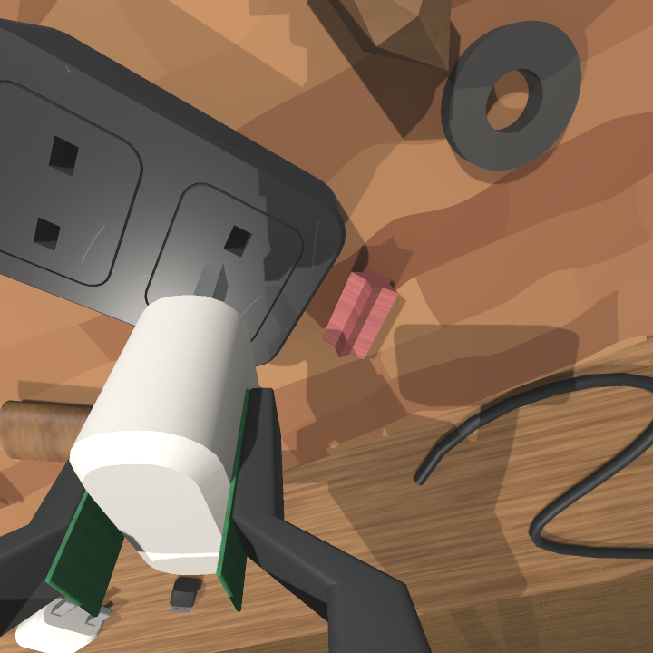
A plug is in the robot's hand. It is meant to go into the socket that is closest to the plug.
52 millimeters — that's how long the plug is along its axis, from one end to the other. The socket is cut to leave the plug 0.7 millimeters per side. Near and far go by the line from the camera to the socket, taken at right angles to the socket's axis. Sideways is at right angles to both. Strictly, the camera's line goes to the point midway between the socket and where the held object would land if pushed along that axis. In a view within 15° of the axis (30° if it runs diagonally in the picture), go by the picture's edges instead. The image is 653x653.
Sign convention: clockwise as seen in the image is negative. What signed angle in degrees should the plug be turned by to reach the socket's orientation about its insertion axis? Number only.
-32
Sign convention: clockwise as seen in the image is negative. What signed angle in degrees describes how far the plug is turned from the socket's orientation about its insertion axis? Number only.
32
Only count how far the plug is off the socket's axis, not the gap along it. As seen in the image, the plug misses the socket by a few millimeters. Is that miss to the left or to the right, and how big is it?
To the right, 4.1 mm
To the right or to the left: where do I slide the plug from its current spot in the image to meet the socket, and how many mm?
To the left, 4.1 mm
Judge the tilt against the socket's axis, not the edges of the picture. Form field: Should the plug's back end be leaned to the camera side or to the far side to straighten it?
The back end should be leaned 8° to the camera side.
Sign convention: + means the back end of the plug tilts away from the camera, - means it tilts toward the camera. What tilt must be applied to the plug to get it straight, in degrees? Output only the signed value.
-8
